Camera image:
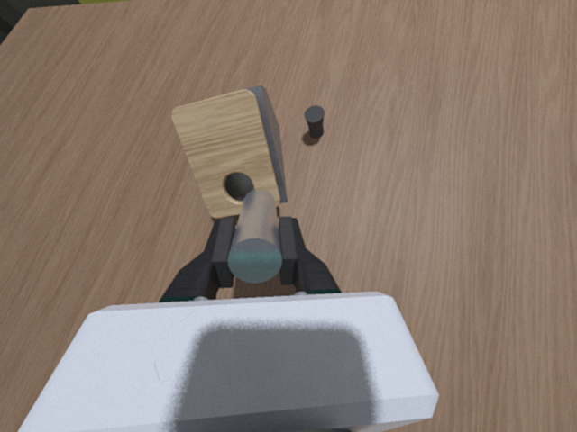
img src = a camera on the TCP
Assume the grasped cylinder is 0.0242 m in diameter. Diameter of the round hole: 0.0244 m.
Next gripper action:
Tilt the grasped cylinder's back end 10° left, pivoting on its leading end. Shift the grasped cylinder 17.5 mm left and 10.1 mm toward the top of the picture. Then guide it straight in.
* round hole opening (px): (238, 188)
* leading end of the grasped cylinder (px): (259, 204)
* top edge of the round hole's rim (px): (236, 172)
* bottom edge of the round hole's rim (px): (239, 203)
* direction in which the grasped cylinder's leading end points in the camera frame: [-0.10, -0.40, 0.91]
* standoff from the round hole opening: 6.6 mm
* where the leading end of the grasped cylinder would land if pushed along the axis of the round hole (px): (261, 201)
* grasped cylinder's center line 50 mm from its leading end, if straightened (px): (241, 237)
